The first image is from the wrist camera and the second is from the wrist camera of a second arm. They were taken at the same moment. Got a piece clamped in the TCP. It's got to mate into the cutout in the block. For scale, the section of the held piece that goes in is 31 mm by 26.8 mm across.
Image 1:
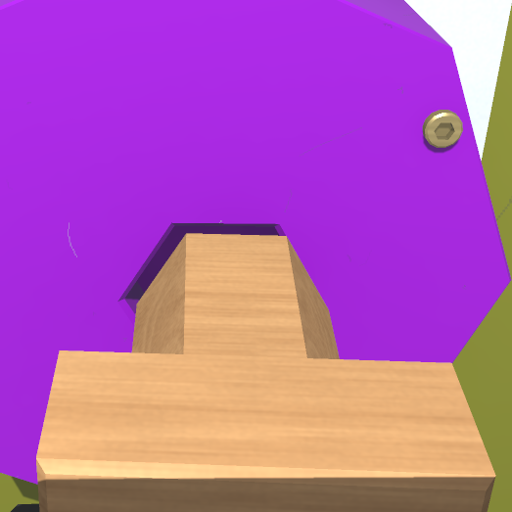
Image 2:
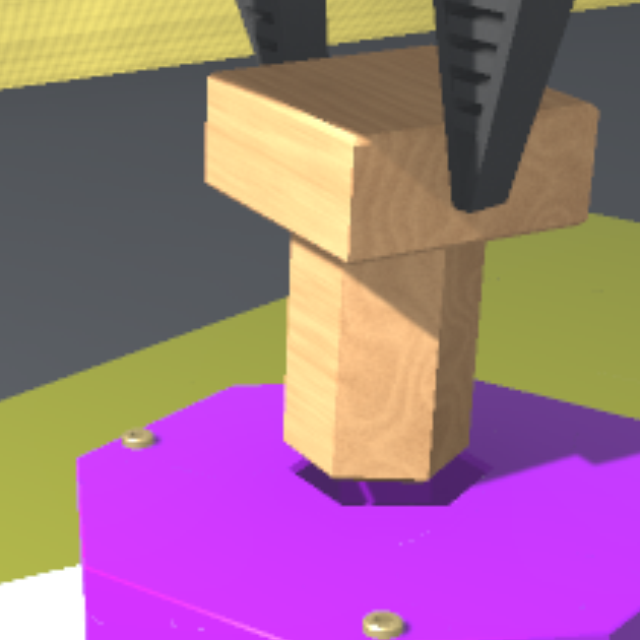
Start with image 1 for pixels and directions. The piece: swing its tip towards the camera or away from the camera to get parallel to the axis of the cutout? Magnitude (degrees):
Away, 1 deg
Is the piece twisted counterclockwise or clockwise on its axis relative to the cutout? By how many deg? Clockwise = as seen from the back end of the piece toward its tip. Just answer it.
Counterclockwise, 1 deg
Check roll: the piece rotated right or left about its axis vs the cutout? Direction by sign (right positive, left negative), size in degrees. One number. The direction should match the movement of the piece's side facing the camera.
-1
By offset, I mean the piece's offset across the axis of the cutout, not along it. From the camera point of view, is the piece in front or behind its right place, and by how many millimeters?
In front, 1.9 mm
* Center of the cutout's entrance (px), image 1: x=220, y=302
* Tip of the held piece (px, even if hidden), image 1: x=232, y=302
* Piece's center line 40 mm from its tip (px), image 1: x=242, y=478
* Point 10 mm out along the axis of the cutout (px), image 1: x=225, y=336
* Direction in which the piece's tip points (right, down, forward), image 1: [0.05, -0.47, 0.88]
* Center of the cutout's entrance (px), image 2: x=390, y=468
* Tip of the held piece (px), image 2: x=375, y=449
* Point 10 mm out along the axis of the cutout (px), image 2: x=391, y=413
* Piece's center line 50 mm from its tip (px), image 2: x=393, y=162
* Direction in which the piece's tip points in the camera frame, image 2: [0.00, 0.91, 0.42]
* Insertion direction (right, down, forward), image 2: [0.04, 0.92, 0.38]
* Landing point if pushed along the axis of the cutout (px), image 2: x=374, y=467
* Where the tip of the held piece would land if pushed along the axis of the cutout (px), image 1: x=230, y=291
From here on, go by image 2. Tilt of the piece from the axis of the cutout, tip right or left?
Left
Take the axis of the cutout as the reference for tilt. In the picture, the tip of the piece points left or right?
left
